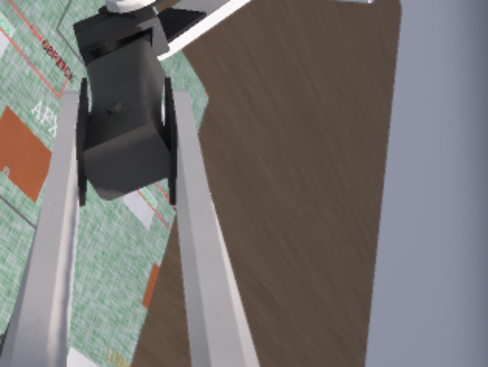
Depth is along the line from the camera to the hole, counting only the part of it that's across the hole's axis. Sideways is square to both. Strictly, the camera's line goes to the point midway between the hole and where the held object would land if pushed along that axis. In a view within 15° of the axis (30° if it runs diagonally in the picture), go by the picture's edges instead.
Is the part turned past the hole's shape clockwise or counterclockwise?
counterclockwise

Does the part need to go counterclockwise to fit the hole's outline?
No

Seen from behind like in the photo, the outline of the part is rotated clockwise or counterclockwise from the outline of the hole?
counterclockwise

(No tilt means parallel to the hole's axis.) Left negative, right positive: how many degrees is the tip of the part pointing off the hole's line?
10°

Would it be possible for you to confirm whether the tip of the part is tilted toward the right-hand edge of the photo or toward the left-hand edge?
It is tilted toward the right-hand edge.

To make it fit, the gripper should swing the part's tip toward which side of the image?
Left
